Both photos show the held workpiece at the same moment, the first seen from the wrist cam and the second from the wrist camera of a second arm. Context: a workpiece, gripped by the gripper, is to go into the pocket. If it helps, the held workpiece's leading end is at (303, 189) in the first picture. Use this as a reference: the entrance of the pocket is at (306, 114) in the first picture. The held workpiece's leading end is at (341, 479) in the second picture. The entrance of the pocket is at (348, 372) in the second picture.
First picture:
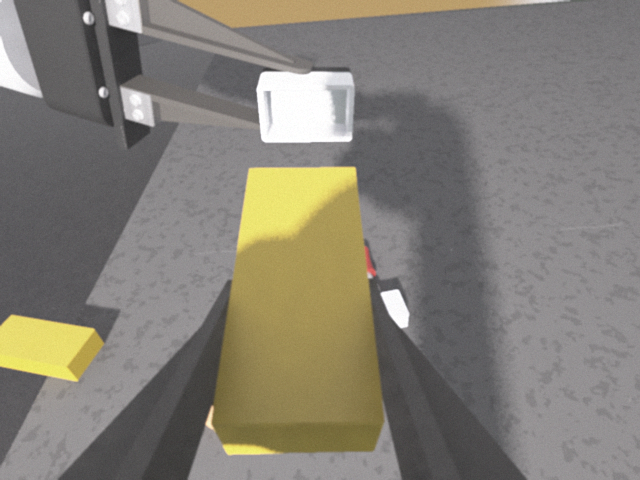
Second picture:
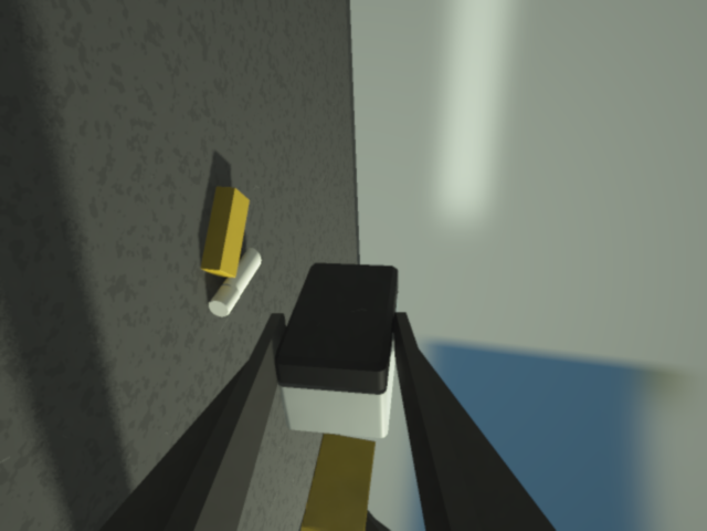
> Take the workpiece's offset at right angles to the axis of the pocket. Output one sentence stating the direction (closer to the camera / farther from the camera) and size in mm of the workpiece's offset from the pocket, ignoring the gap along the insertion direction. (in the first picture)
The workpiece is 5 mm farther from the camera.
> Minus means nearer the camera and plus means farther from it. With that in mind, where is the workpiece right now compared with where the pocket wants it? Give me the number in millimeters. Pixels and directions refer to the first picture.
+5 mm
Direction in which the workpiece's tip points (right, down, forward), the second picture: [0.08, -0.82, -0.56]
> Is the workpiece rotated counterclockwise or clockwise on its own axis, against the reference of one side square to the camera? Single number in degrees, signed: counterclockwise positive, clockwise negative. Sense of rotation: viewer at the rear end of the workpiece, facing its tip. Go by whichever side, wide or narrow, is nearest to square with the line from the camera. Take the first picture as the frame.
+2
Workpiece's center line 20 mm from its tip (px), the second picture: (338, 510)
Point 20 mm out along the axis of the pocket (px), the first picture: (306, 135)
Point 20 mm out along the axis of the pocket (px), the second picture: (351, 418)
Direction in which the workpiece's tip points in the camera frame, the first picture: [-0.02, -0.74, 0.67]
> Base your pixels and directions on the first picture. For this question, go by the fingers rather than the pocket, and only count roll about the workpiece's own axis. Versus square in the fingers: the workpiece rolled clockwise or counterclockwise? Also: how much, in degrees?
0 deg
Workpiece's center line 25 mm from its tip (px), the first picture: (302, 242)
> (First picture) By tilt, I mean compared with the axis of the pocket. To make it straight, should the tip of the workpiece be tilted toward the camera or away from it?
The tip should be tilted 8° away from the camera.
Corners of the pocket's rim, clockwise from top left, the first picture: (262, 90), (349, 89), (347, 137), (266, 137)
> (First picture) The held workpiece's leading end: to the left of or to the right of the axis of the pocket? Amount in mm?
1 mm left
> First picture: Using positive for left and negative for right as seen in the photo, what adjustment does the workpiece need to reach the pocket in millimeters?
-1 mm
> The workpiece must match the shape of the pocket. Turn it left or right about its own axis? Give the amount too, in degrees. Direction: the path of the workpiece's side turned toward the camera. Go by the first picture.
0 deg
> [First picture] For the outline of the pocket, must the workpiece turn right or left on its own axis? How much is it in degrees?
0 deg
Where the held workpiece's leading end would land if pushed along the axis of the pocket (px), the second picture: (329, 373)
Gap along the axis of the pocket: 51 mm
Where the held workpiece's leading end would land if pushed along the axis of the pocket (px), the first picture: (304, 125)
